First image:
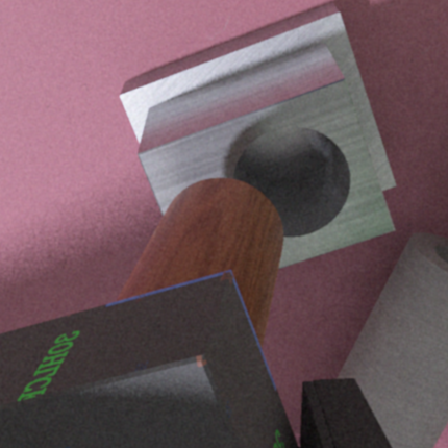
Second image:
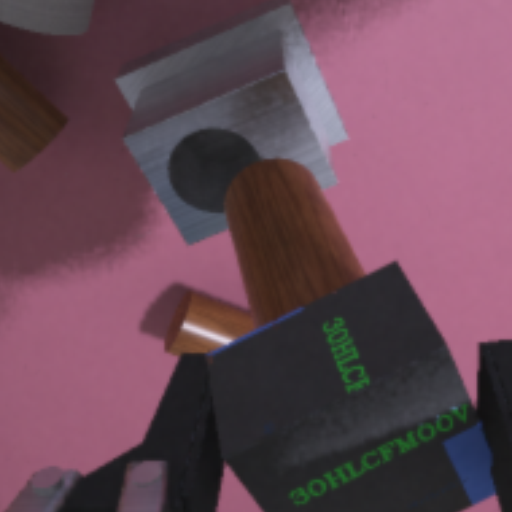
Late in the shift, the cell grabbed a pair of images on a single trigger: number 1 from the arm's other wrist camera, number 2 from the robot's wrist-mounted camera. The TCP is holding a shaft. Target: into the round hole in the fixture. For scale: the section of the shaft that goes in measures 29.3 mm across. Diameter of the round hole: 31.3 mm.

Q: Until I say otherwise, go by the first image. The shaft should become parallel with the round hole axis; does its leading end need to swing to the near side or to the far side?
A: Near side
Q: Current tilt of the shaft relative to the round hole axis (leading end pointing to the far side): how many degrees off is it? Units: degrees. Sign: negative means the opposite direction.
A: 2
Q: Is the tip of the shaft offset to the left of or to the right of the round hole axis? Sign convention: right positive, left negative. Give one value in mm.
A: -18.9
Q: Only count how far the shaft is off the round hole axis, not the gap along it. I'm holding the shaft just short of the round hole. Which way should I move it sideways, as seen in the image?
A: Right.
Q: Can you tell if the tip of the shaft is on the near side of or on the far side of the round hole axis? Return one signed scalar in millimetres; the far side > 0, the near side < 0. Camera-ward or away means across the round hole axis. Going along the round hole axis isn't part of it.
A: 0.2
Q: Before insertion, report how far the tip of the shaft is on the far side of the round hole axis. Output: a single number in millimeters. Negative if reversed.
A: 0.2
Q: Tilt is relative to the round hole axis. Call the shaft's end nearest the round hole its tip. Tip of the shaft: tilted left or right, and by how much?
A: Right by 8°
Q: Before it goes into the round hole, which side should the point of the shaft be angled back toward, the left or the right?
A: It should be angled back toward the left.
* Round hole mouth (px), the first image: (291, 183)
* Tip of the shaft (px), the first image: (222, 235)
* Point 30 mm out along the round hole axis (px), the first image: (300, 224)
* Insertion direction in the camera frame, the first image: [0.07, -0.36, 0.93]
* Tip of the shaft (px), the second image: (273, 203)
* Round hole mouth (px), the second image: (215, 171)
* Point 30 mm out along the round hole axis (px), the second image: (211, 214)
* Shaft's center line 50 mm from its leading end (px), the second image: (309, 296)
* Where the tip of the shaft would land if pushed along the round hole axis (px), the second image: (270, 160)
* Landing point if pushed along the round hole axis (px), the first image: (221, 192)
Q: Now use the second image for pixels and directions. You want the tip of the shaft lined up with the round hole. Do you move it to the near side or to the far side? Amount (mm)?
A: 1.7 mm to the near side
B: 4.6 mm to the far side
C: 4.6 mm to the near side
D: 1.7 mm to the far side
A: B
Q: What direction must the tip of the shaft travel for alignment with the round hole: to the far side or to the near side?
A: Far side
